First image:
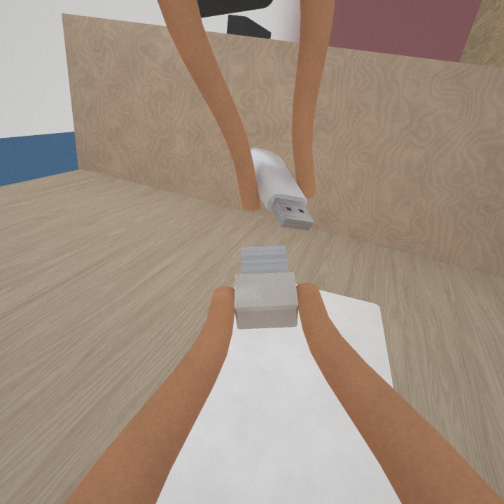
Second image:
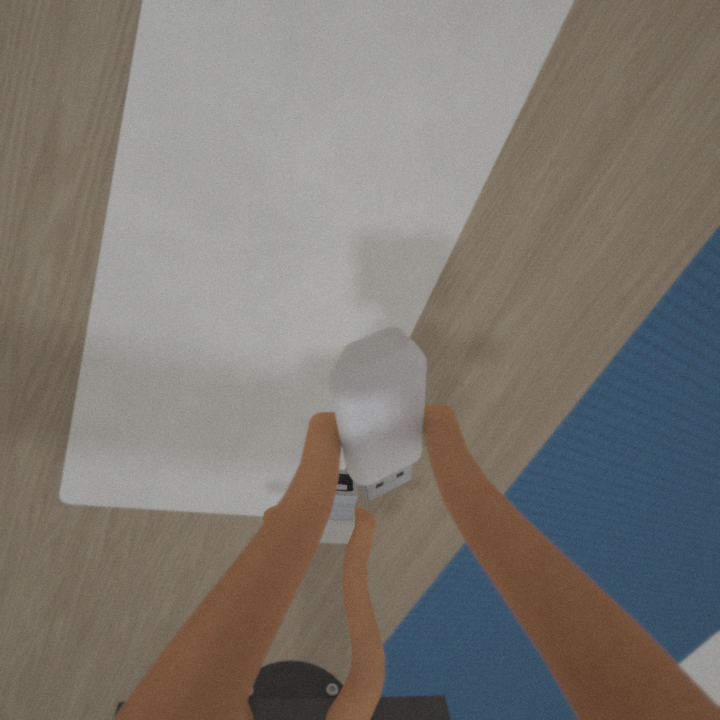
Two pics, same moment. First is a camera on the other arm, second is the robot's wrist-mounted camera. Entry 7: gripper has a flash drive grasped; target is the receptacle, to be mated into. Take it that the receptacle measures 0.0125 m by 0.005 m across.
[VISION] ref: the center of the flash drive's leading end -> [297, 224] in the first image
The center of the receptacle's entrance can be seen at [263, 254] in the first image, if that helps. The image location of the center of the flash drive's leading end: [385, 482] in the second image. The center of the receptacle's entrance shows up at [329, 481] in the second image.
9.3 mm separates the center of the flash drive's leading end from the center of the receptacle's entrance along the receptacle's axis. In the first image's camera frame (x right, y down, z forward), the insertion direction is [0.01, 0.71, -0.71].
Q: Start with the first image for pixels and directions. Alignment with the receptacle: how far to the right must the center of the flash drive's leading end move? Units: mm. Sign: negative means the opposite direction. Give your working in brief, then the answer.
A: Tip at [297, 224], receptacle at [263, 254]
Gap along the axis ≈ 9.3 mm
Pushed straight in, it lands at [300, 242]
Its miss has a component of 38.3 px to the right
Scale that way ≈ 2.95 px/mm
Offset = 38.3 / 2.95 = 13.0 mm
Final answer: -13.0

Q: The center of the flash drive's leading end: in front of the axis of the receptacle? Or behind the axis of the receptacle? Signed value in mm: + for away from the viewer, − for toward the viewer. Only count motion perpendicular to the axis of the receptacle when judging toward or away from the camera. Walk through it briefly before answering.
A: The first image: tip at [297, 224], receptacle at [263, 254]
The second image: tip at [385, 482], receptacle at [329, 481]
Let g be the gap along the axis, d the offset away from the first image's camera, and s the offset to the right in the first image
s ≈ 13.0 mm
In the first image it looks 9.8 mm out along the axis: 0.7 g - 0.71 d + 0.06 s = 9.8
In the second image it looks 3.1 mm out along the axis: 0.5 g + 0.86 d + 0.12 s = 3.1
Solving: g = 9.2 mm, d = -3.6 mm
Final answer: -3.6

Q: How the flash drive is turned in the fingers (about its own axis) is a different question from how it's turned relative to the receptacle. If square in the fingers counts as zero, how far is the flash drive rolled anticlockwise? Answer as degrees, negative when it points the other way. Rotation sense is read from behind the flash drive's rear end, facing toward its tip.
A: 25

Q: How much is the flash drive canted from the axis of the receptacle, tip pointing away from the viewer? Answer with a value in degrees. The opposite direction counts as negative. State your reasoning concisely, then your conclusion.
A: Tip at [297, 224]
30 mm back along its center line: [272, 178]
If it were straight, that would be at [290, 179]
The difference has a component of 4.9 px toward the viewer
At about 2.1 px/mm, that's 4.9 / 2.1 = 2.3 mm
Its rear end leans asin(2.3 / 30) = 4° that way, so its tip points away from the viewer
Final answer: 4

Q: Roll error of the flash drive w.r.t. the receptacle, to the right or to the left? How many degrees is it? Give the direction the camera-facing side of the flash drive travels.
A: 25° right

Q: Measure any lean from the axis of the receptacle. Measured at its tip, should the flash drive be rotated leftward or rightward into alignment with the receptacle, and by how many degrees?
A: Leftward, 14°

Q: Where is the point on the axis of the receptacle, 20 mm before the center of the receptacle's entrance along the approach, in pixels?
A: [261, 218]

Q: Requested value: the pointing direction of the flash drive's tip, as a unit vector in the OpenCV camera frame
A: [0.27, 0.71, -0.65]

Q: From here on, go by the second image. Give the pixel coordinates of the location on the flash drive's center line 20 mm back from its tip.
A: [382, 440]

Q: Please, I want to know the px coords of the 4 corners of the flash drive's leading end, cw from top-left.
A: [359, 486], [402, 464], [412, 479], [368, 501]

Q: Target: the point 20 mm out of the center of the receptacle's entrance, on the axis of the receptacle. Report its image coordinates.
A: [340, 437]

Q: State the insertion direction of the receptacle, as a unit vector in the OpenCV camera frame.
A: [-0.18, 0.67, 0.72]

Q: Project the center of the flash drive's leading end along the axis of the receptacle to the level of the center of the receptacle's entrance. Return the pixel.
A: [378, 500]

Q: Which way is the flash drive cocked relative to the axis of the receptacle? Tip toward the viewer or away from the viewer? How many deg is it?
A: 8° away

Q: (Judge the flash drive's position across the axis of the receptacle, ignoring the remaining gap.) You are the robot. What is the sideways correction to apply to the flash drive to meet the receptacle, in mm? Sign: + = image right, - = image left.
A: -13.4 mm
